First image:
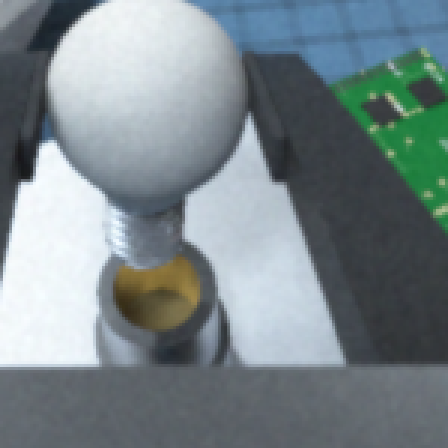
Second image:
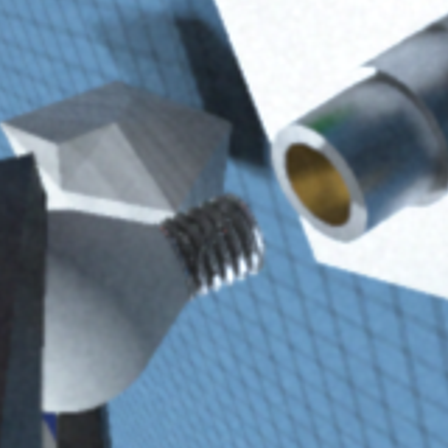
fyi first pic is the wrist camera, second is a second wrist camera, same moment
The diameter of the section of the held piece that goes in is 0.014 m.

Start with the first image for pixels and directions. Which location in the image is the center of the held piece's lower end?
(143, 237)
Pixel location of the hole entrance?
(156, 288)
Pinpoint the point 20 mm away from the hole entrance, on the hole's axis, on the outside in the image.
(148, 223)
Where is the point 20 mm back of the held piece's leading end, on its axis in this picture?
(145, 152)
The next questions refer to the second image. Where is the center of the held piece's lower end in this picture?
(244, 230)
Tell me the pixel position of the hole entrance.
(316, 185)
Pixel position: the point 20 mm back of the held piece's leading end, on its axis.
(131, 279)
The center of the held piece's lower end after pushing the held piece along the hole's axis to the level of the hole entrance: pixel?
(311, 188)
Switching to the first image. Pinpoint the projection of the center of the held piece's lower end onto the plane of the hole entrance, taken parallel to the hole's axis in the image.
(149, 279)
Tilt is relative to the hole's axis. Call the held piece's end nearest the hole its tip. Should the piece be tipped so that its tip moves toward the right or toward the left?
Its tip should move toward the right.
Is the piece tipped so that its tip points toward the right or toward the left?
Its tip points toward the left.
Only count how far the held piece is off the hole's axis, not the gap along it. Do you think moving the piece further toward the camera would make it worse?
No
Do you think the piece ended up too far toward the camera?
No
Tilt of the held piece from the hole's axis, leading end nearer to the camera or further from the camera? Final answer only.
Nearer
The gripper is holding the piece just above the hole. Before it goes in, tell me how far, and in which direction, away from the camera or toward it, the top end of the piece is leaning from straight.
7 degrees, away from the camera
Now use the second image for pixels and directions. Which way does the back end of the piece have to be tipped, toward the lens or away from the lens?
Toward the lens
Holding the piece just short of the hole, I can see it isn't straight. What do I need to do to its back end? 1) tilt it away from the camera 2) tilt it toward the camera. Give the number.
2
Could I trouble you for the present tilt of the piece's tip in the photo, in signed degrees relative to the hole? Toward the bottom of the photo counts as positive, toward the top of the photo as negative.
+9°
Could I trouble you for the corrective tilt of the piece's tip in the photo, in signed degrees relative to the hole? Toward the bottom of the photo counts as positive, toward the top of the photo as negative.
-9°
